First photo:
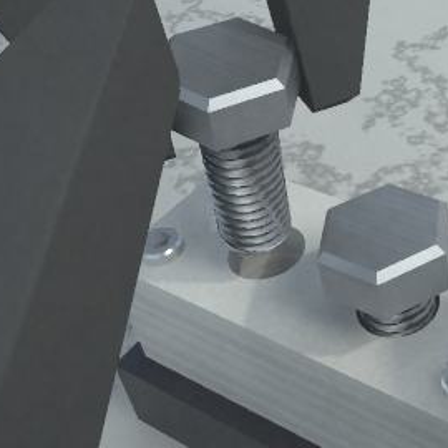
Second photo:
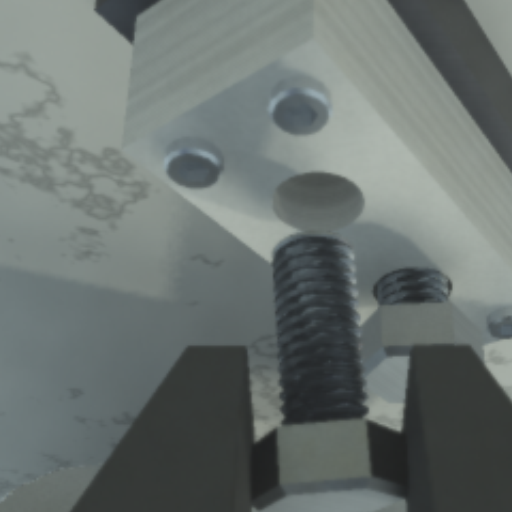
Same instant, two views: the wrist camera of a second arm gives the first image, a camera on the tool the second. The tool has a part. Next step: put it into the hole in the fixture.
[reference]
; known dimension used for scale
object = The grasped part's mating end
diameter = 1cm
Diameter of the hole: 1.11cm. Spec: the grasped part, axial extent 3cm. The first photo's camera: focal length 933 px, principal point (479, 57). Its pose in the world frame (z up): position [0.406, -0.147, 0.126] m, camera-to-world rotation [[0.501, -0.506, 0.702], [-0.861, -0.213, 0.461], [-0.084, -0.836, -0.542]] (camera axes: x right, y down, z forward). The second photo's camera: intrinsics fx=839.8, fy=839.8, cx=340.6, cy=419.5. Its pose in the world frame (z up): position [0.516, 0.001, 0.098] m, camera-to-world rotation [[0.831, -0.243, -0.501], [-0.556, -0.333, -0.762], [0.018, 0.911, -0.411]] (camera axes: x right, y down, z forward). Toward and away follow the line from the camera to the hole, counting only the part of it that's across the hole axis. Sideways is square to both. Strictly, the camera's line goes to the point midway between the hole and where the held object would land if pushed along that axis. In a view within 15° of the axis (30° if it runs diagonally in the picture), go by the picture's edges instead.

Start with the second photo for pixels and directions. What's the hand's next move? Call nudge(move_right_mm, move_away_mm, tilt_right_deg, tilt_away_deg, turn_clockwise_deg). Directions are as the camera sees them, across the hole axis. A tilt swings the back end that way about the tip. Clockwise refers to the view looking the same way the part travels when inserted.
nudge(0.7, -1.4, -4, -7, 0)
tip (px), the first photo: (256, 229)
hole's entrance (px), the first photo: (266, 250)
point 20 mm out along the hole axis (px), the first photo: (235, 140)
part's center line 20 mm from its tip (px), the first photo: (236, 121)
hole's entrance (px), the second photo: (318, 203)
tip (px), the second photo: (312, 250)
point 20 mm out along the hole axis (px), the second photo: (319, 351)
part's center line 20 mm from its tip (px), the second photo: (324, 411)
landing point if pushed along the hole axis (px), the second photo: (312, 211)
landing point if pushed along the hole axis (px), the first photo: (264, 258)
